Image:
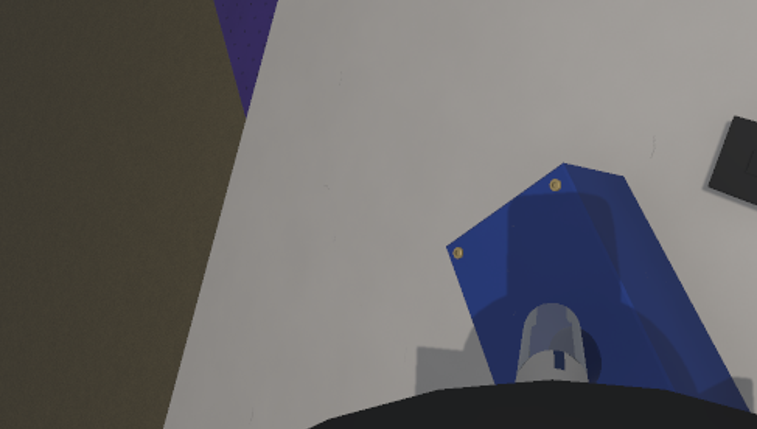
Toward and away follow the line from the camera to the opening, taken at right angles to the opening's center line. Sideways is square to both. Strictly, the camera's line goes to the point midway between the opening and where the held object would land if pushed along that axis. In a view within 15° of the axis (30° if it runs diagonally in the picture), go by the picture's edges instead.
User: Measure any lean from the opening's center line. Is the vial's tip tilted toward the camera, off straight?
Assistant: No.
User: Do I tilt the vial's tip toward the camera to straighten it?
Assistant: Yes.
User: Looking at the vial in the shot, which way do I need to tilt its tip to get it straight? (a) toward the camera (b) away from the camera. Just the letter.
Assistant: a
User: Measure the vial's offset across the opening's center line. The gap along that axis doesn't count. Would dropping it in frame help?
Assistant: Yes
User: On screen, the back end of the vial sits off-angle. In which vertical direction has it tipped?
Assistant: Down
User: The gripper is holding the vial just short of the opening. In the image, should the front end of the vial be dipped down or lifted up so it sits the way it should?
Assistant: down
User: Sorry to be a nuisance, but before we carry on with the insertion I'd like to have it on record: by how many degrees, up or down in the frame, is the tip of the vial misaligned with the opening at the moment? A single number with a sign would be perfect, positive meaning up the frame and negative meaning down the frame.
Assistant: +21°
